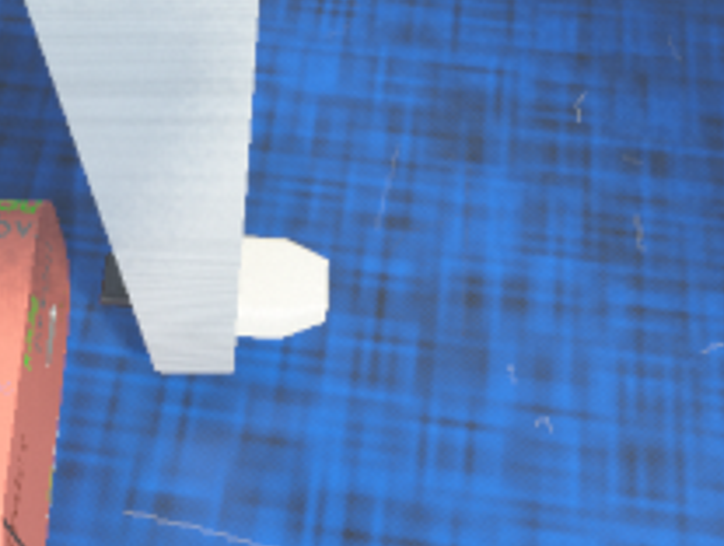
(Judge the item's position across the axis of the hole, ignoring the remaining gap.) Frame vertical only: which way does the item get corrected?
Toward the bottom
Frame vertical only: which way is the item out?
Toward the top
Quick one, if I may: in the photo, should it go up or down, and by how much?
Down, 8 mm
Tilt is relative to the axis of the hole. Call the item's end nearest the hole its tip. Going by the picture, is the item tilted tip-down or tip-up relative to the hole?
tip-up
